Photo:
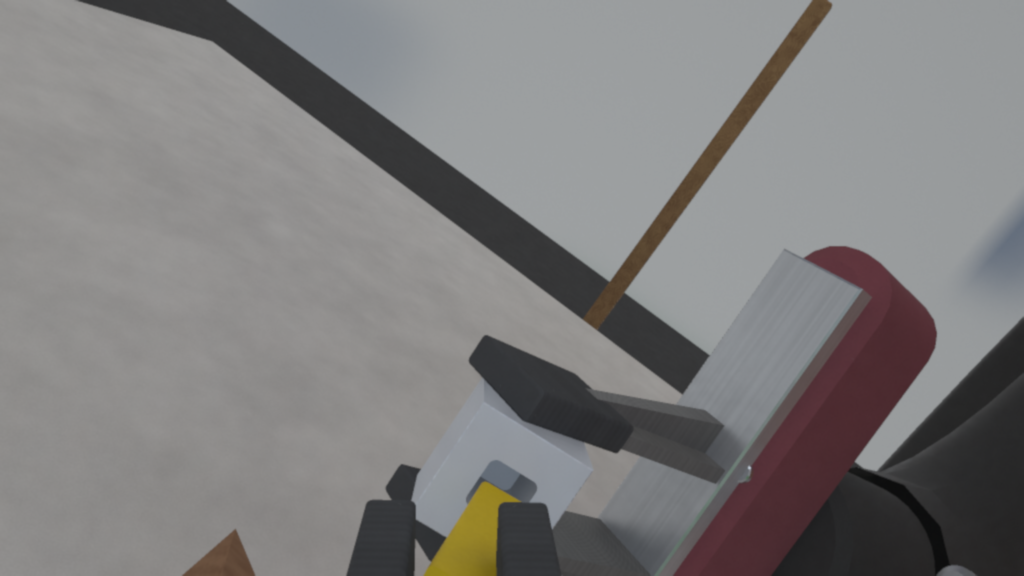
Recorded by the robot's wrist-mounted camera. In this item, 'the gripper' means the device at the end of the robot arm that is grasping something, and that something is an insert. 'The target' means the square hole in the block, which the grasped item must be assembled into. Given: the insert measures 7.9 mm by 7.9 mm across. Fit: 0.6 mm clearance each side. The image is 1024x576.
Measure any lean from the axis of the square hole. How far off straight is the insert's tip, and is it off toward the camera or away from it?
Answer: 6.9°, away from the camera

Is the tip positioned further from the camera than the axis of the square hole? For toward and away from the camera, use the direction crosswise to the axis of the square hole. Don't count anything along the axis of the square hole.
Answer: Yes

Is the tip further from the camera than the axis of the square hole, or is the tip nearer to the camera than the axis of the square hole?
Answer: Further
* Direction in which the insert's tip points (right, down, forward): [0.14, -0.04, 0.99]
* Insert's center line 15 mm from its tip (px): (475, 549)
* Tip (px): (493, 514)
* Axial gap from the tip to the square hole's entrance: 3.7 mm
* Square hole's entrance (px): (501, 494)

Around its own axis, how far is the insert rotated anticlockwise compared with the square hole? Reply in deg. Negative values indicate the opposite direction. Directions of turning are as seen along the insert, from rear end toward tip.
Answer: 5.3
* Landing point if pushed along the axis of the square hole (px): (493, 504)

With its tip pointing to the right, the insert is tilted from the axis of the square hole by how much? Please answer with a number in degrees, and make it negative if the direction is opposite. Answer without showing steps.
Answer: 9.7
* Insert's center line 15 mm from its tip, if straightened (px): (494, 561)
